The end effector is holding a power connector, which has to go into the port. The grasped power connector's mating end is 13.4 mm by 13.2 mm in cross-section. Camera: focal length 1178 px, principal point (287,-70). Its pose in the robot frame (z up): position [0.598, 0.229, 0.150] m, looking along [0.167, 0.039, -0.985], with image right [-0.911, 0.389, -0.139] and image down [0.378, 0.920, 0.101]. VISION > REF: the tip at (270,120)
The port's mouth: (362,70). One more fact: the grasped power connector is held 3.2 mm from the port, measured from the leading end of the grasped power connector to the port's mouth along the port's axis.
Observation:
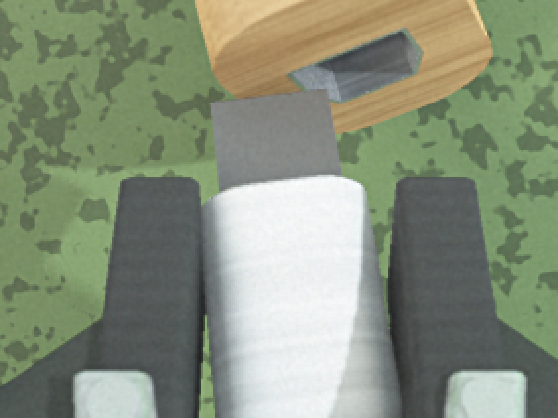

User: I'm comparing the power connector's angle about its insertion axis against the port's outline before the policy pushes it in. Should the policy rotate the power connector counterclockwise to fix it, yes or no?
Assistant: Yes.
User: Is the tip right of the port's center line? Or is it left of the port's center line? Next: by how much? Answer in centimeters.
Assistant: 1.23 cm left
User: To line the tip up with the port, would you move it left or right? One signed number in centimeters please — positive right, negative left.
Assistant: 1.23
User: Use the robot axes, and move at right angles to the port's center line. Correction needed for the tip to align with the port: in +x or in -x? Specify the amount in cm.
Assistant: 1.18 cm -x
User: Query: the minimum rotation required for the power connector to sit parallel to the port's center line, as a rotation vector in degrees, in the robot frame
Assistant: [-7, -3, 4]
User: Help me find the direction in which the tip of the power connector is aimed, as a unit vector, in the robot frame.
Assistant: [-0.09, -0.76, -0.64]
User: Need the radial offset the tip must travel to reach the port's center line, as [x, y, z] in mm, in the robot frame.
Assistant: [-11.8, 2.0, -3.1]
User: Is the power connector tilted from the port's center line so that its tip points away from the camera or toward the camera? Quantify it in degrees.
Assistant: 6° away
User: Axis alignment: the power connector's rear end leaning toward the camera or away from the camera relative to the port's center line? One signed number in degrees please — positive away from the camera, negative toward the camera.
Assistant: -6
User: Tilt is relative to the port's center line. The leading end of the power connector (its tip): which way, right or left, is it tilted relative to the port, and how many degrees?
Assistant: Right, 7°
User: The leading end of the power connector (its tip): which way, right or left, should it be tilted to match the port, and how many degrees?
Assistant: Left, 7°
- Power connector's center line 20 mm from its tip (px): (291,285)
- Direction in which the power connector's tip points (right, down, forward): [-0.13, -0.80, 0.59]
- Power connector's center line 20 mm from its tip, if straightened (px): (314,286)
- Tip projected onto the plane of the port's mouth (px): (263,96)
